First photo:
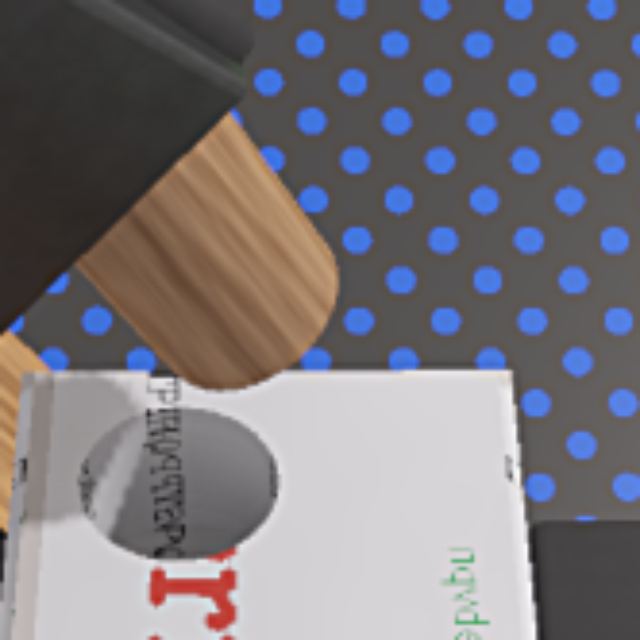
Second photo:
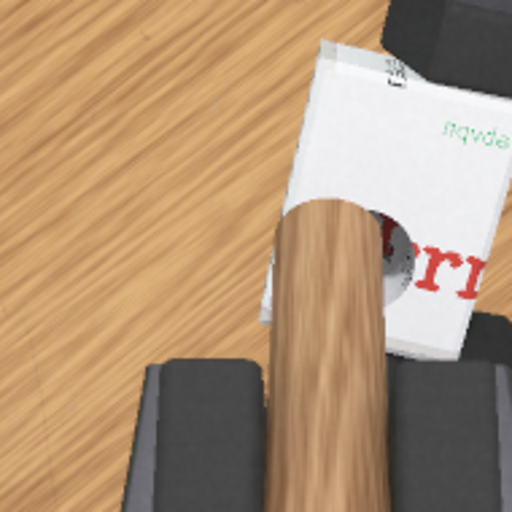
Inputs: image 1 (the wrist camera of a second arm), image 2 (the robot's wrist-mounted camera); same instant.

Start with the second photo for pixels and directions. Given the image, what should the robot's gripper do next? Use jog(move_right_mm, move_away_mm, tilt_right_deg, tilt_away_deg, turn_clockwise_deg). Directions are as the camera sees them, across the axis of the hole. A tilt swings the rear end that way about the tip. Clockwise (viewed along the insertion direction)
jog(3.8, 5.7, 0, -27, 0)
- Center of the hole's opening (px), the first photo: x=179, y=482
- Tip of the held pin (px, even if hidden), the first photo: x=252, y=312
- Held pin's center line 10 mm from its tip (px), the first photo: x=170, y=211
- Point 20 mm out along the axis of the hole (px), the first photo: x=164, y=238
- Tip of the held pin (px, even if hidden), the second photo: x=327, y=235
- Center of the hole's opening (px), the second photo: x=362, y=261
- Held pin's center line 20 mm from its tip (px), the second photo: x=327, y=373
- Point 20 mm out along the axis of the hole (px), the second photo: x=364, y=316
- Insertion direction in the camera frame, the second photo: [0.02, -0.38, 0.92]
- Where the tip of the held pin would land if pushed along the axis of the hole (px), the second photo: x=328, y=213
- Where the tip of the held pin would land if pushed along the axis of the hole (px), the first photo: x=253, y=419
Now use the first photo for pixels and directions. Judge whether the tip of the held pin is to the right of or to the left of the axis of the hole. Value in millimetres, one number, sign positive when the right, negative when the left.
4.8
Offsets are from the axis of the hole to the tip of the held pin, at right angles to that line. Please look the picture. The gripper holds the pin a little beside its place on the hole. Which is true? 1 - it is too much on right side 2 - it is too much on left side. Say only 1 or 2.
1
